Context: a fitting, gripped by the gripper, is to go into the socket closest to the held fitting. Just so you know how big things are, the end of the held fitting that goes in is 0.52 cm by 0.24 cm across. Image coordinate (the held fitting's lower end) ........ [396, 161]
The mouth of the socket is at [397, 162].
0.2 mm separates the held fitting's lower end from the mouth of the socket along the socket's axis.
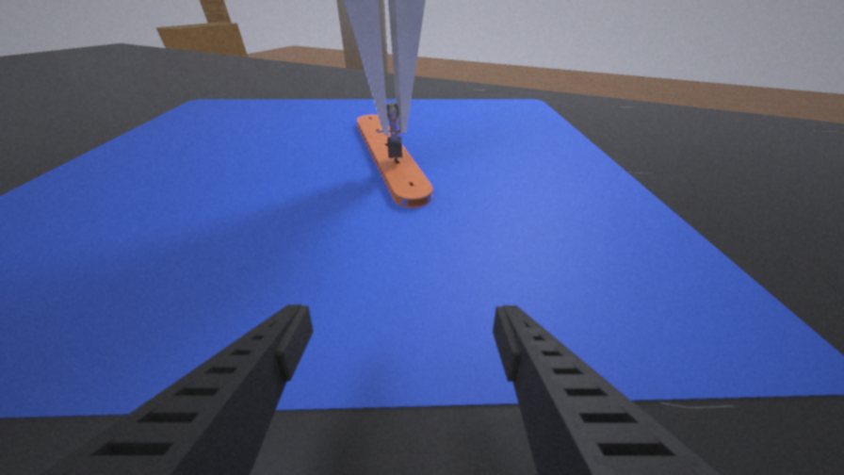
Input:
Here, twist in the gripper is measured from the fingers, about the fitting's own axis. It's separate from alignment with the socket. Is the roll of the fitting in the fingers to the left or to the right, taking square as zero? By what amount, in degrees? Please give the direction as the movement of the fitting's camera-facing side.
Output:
Can't tell exactly from this view: probably between 40° left and 29° right. I'd look again from closer, or from another side.
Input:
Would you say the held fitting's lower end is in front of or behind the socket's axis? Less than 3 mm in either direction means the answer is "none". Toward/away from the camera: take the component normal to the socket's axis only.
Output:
none
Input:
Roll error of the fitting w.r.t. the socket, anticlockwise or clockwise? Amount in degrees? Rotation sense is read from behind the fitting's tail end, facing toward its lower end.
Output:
Unclear from this view: probably between 61° clockwise and 8° anticlockwise. I'd look again from closer, or from another side.
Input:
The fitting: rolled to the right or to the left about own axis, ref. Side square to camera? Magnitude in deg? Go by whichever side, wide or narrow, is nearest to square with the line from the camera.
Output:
Unclear from this view: somewhere between 54° left and 15° right. I'd look again from closer, or from another side.
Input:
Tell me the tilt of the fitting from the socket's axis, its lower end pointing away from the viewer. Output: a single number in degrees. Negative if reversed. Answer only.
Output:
0
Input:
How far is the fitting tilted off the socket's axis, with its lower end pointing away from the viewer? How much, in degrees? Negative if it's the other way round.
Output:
0
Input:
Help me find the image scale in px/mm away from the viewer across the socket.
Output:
0.6
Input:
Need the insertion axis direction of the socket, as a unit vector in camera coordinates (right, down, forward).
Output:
[-0.01, 0.76, 0.65]
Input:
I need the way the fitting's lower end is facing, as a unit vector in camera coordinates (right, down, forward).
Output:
[0.02, 0.76, 0.64]
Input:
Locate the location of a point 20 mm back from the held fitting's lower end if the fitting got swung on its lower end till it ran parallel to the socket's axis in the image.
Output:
[394, 136]
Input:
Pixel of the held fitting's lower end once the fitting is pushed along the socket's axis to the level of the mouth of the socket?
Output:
[396, 161]
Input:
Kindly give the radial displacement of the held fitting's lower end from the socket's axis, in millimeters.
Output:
1.3
